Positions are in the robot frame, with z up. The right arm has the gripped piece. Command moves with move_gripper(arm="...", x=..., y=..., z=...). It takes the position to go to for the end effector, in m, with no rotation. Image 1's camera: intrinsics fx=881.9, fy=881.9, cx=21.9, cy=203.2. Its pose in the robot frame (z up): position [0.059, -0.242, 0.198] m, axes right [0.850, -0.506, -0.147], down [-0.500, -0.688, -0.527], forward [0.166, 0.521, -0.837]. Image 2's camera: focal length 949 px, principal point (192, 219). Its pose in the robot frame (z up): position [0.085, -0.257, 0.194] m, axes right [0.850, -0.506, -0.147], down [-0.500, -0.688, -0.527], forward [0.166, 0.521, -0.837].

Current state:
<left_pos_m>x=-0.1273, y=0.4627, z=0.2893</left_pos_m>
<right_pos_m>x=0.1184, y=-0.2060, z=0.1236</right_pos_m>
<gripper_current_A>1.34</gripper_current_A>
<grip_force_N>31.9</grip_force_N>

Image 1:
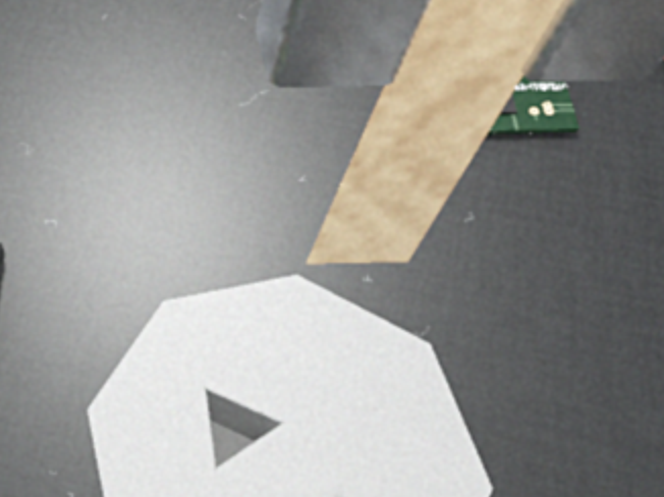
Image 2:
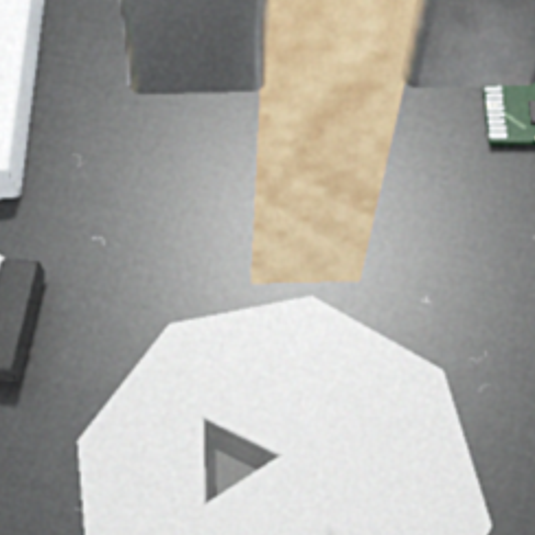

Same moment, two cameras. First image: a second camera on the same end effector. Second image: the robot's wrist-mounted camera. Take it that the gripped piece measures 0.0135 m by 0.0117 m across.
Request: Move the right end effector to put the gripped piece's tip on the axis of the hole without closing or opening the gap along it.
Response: move_gripper(arm="right", x=0.1003, y=-0.2083, z=0.1236)
